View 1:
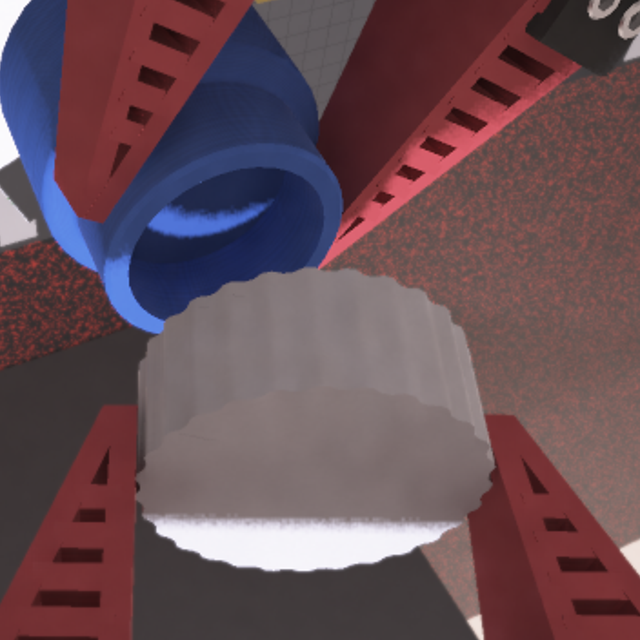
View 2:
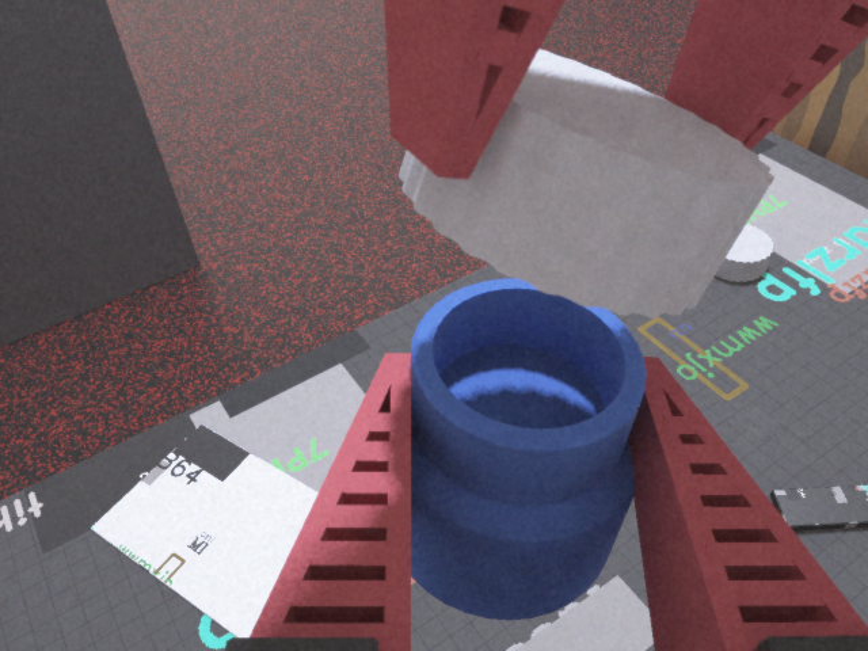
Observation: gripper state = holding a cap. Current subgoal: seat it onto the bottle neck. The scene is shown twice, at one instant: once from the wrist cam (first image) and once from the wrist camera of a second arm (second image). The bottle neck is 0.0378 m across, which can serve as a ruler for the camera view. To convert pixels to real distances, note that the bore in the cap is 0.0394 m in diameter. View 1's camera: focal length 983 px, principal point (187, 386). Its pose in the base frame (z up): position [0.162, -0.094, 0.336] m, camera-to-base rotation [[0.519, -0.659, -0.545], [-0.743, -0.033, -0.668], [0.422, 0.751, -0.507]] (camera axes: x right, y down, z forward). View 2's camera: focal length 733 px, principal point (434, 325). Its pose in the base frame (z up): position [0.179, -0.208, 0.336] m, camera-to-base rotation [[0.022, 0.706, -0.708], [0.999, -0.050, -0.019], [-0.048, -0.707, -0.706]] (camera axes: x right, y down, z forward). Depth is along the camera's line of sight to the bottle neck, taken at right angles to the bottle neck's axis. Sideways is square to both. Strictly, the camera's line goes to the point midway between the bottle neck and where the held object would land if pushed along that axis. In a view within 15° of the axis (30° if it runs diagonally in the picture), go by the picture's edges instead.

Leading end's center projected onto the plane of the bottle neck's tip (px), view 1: (230, 250)
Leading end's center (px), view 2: (551, 222)
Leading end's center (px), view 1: (301, 380)

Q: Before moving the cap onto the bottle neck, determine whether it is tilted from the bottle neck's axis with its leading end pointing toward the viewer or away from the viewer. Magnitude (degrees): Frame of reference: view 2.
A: 15.0° toward
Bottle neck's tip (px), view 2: (528, 352)
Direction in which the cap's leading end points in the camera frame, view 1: [0.00, -0.80, 0.60]
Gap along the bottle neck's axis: 25.6 mm

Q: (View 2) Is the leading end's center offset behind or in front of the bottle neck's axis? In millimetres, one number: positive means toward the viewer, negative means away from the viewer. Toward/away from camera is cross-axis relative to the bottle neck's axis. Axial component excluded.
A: 0.3
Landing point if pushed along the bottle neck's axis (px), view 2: (527, 353)
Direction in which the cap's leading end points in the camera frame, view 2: [-0.32, 0.80, 0.51]
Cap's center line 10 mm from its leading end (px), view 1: (307, 443)

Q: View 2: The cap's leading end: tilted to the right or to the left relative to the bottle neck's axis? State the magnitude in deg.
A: 13.3° left

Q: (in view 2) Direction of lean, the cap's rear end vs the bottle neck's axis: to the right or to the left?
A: Right
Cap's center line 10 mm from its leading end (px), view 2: (583, 155)
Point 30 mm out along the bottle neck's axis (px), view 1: (313, 406)
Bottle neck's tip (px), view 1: (228, 251)
